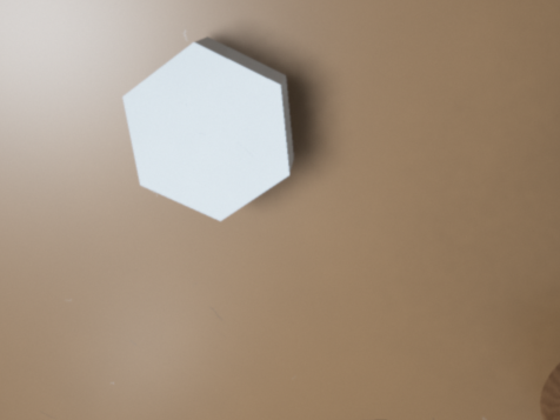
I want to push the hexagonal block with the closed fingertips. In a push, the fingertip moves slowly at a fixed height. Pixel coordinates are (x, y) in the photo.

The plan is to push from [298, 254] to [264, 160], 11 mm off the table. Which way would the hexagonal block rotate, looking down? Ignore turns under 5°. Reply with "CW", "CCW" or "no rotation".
CCW
